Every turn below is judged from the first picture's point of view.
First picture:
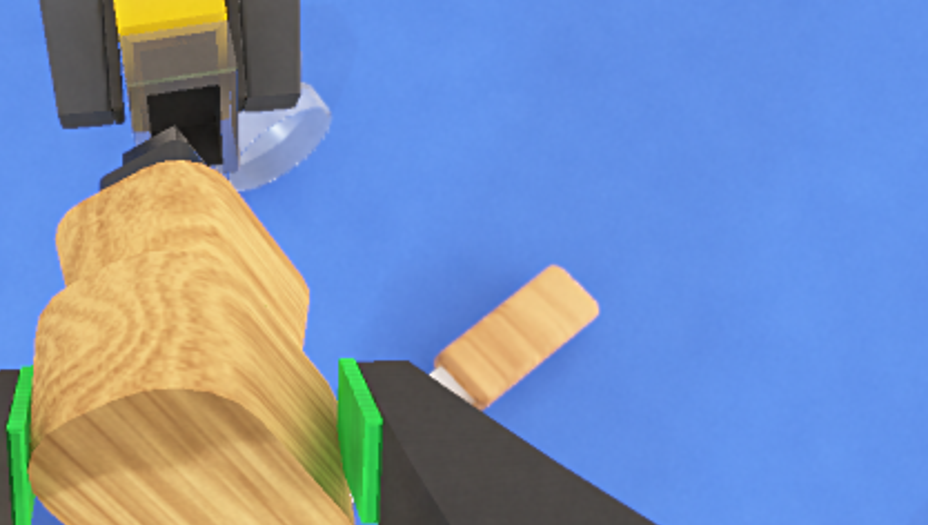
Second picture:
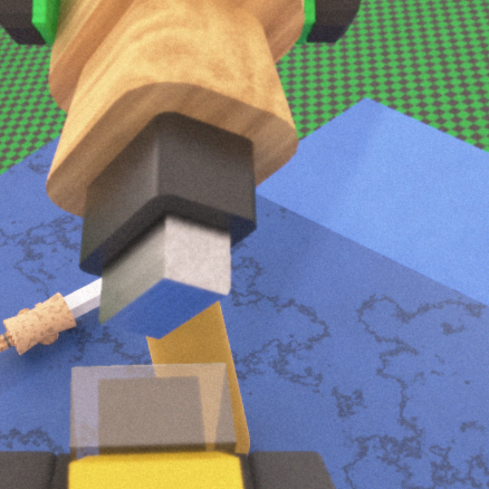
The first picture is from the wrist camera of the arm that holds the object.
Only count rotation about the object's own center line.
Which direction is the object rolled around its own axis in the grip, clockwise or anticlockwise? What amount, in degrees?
anticlockwise, 32 degrees
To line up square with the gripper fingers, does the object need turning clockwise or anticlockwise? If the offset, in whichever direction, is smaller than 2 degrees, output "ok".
clockwise
